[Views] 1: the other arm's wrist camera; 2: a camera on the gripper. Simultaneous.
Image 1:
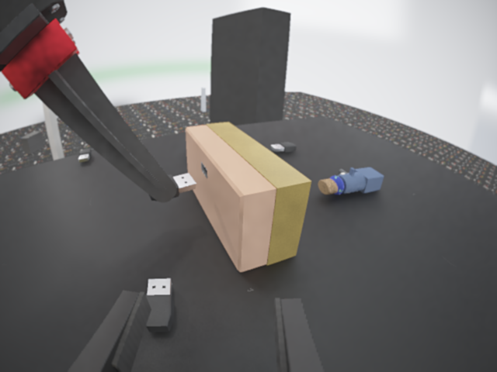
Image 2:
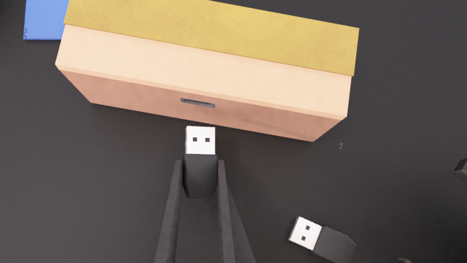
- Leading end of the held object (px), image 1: (192, 180)
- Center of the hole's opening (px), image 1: (204, 170)
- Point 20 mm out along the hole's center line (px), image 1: (174, 174)
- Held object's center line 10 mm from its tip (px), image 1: (178, 184)
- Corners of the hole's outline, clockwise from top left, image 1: (201, 162), (206, 170), (207, 177), (201, 169)
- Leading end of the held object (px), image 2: (200, 127)
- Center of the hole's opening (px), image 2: (197, 102)
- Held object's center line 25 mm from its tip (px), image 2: (199, 186)
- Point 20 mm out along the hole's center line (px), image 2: (189, 149)
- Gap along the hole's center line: 9 mm
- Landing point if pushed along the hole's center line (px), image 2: (204, 106)
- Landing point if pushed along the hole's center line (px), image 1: (205, 178)

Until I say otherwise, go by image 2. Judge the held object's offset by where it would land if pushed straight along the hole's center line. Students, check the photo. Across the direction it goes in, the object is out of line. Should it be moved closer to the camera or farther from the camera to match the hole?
Closer

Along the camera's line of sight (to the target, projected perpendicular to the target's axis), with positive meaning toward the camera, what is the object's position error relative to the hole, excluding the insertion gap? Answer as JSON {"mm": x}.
{"mm": -5}

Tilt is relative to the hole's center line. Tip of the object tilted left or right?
Left

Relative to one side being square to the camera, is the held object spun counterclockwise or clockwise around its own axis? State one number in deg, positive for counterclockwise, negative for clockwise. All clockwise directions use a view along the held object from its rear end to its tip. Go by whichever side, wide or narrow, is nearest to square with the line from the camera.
-9.7

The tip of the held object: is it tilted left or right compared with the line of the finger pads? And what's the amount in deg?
0.0°
